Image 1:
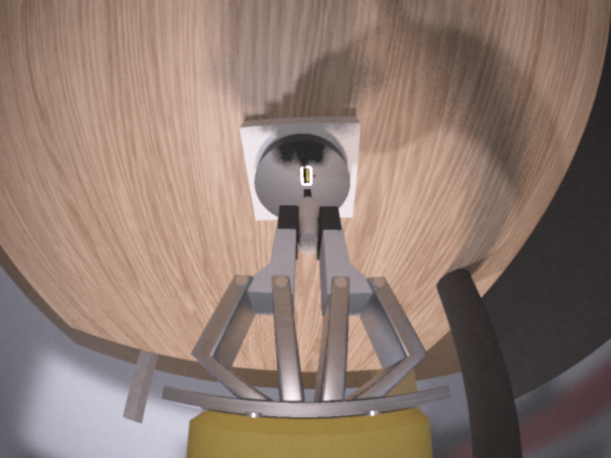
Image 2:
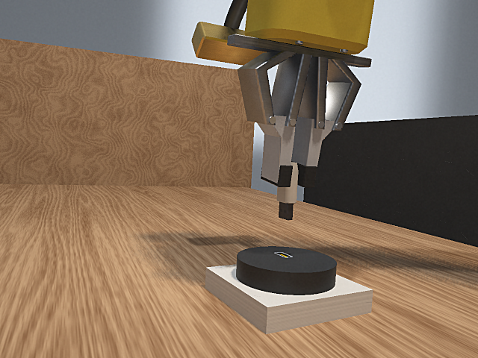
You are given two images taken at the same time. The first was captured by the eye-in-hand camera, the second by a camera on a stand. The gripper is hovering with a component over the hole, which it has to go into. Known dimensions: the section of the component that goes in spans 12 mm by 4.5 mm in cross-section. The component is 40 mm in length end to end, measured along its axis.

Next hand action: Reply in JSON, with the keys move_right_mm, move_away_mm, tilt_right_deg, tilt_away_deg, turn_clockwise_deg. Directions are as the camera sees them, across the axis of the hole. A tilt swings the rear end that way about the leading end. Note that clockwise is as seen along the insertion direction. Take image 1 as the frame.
{"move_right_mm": 0.1, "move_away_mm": 0.0, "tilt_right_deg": 0, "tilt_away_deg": 0, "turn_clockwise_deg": -4}
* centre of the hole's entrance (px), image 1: (306, 176)
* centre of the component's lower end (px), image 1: (307, 197)
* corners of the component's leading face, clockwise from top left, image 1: (303, 188), (311, 188), (310, 205), (303, 205)
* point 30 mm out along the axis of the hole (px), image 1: (307, 201)
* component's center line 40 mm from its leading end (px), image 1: (308, 244)
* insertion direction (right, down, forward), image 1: [0.01, -0.66, 0.75]
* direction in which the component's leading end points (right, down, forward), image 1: [0.01, -0.66, 0.75]
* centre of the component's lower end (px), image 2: (285, 218)
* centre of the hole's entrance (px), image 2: (283, 254)
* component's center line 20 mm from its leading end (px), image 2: (286, 190)
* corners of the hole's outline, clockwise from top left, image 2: (275, 252), (281, 252), (291, 256), (285, 257)
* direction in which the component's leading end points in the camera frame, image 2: [-0.05, 1.00, 0.07]
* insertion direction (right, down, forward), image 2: [-0.05, 1.00, 0.07]
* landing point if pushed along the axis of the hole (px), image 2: (283, 254)
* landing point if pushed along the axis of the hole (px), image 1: (306, 176)
